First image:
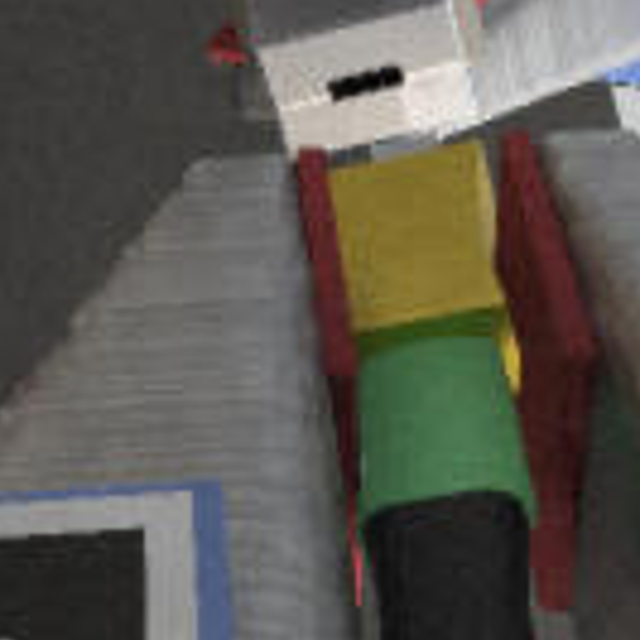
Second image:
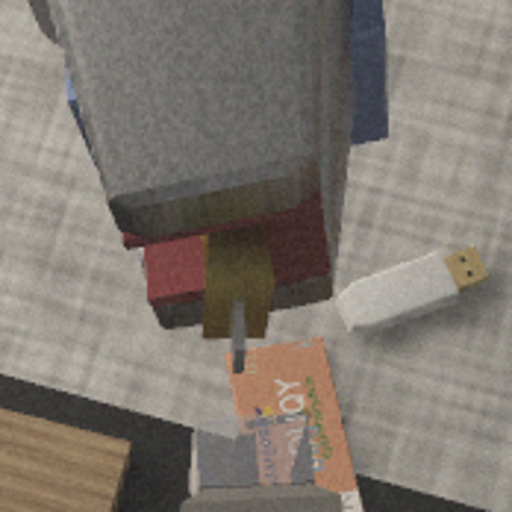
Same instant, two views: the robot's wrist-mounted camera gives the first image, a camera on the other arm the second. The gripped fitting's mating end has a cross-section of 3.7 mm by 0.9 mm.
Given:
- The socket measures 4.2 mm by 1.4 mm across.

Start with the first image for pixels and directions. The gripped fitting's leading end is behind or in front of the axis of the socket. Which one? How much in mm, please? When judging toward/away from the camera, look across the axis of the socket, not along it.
0 mm
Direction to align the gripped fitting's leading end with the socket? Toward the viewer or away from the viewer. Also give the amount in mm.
0 mm
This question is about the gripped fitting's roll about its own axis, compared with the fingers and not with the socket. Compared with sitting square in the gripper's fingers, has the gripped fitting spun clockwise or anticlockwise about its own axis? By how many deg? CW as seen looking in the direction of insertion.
Anticlockwise, 12°
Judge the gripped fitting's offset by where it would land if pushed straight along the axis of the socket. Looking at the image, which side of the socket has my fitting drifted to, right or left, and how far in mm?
Right, 2 mm
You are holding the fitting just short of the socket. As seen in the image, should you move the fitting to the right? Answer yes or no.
No
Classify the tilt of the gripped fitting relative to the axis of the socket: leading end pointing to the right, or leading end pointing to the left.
Right
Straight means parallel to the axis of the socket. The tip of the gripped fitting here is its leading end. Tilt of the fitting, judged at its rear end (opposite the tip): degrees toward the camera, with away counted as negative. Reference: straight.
2°
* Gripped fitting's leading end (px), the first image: [406, 144]
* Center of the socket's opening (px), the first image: [365, 83]
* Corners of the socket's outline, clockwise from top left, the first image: [327, 82], [398, 64], [403, 83], [332, 101]
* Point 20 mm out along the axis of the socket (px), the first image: [402, 310]
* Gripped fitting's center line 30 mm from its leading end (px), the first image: [448, 555]
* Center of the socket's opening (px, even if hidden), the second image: [244, 445]
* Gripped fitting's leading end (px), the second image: [239, 362]
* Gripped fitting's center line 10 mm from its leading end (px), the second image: [233, 260]
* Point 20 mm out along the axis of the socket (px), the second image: [226, 235]
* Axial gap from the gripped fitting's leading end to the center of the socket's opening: 7 mm
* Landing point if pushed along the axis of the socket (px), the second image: [245, 436]
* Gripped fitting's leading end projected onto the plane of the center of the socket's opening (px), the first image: [393, 76]
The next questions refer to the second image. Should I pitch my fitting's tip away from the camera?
Yes.
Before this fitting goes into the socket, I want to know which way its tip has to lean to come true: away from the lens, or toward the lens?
Away from the lens
